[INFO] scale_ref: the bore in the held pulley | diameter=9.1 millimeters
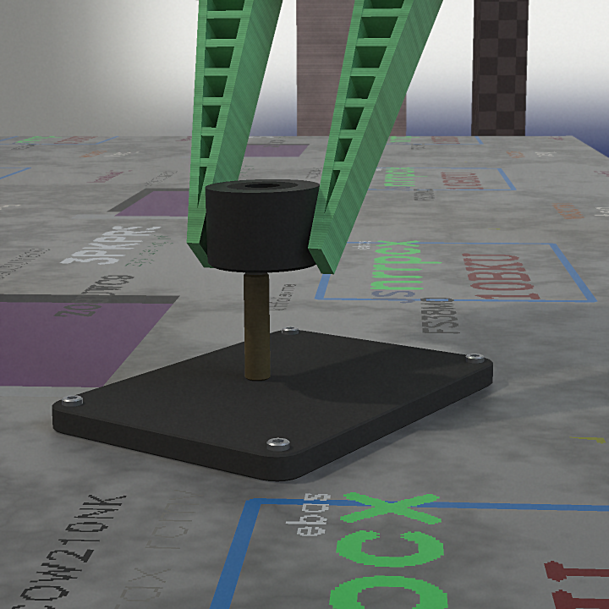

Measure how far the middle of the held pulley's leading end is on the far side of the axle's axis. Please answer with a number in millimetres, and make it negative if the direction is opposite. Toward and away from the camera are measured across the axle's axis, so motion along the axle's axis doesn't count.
-6.0
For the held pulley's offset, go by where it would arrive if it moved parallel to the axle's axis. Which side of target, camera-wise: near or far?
Near.
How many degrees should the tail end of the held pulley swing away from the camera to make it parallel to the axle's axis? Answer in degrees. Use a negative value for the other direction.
0
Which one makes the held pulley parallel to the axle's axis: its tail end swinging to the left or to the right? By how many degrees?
Right, 1 degree
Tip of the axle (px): (256, 273)
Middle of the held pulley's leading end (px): (264, 263)
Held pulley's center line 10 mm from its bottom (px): (263, 224)
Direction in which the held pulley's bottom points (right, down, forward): [0.02, 0.98, 0.20]
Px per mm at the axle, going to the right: 3.8
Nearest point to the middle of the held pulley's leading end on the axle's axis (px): (256, 259)
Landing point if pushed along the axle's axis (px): (264, 277)
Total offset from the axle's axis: 6.4 mm
